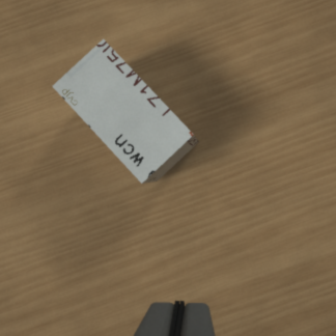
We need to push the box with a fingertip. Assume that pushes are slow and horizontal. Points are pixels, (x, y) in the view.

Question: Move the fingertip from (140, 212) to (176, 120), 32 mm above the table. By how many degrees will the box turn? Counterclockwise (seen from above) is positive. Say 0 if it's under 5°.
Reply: 36
